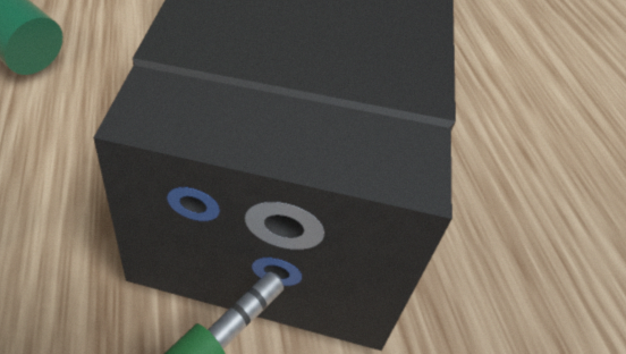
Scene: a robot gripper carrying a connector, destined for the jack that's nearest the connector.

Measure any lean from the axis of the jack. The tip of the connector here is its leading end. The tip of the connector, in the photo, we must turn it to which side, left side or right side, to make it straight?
left

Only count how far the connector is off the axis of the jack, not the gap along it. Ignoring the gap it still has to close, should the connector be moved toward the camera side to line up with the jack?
No

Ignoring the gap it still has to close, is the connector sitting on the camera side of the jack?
Yes

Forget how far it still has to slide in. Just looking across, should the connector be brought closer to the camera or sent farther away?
farther away
